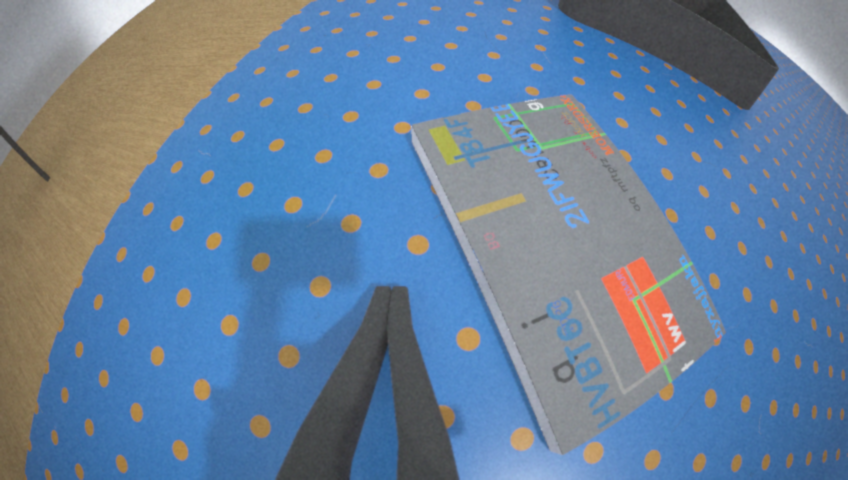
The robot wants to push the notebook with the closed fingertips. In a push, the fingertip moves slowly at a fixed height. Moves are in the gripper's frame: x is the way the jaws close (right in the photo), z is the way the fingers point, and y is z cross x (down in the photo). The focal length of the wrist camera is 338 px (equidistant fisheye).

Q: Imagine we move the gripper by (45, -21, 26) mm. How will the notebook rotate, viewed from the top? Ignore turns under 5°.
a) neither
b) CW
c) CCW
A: b

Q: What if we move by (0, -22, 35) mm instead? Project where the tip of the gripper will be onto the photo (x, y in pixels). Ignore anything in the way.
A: (396, 208)

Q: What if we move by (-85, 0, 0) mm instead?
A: (191, 290)
